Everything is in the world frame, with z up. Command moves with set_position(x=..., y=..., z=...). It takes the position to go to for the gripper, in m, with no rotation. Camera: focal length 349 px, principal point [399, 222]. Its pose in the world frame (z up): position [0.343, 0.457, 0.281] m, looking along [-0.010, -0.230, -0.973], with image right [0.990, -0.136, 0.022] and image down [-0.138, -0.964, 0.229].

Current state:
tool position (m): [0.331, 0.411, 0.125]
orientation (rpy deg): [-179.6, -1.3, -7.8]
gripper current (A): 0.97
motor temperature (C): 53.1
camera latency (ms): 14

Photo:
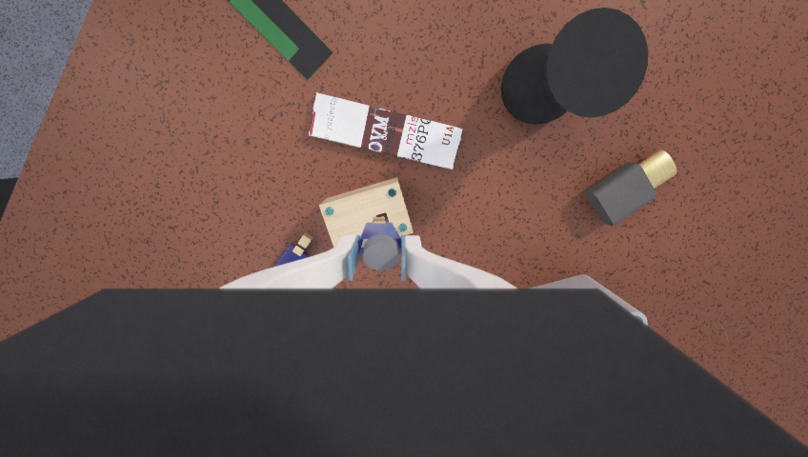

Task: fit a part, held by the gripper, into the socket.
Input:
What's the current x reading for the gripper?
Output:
0.331
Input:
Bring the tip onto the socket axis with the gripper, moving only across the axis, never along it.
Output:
set_position(x=0.332, y=0.407, z=0.125)
